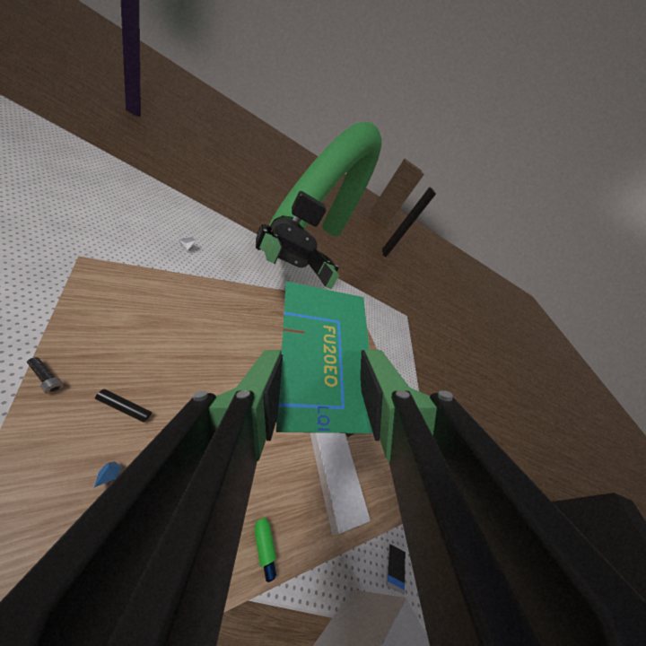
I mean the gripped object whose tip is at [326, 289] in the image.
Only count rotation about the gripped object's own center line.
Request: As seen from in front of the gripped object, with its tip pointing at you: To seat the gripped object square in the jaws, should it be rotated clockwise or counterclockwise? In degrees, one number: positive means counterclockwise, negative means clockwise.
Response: -20.2

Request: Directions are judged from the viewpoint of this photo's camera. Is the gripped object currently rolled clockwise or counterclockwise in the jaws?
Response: Clockwise

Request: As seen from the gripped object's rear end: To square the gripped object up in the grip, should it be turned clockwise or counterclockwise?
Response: Counterclockwise

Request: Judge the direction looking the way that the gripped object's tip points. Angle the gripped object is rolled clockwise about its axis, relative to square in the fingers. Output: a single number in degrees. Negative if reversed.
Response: 20.2

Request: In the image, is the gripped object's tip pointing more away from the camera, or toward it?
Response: Away
